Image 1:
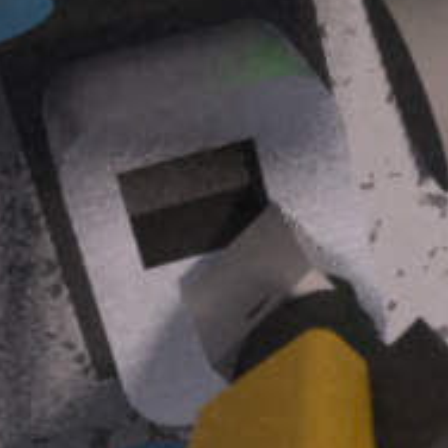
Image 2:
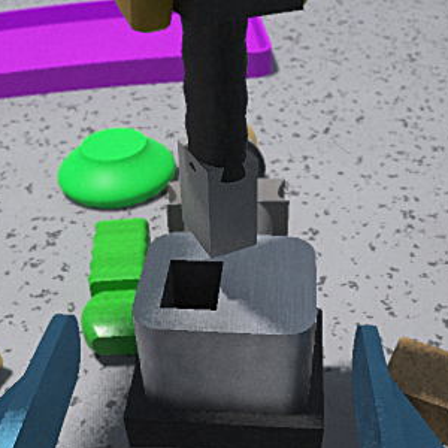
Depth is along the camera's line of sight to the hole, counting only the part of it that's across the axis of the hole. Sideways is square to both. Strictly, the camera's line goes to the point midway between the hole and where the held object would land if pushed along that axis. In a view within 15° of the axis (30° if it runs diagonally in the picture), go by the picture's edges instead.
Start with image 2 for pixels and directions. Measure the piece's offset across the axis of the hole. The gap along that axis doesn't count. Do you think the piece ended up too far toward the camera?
No

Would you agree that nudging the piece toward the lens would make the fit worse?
No

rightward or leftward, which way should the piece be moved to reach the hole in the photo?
leftward

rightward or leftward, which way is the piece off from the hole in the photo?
rightward

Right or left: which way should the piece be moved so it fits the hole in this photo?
left

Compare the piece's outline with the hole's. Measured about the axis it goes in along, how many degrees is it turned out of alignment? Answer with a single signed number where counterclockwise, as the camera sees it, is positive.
+31 degrees

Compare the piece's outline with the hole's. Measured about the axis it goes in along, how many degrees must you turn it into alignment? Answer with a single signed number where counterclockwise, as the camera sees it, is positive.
-31 degrees
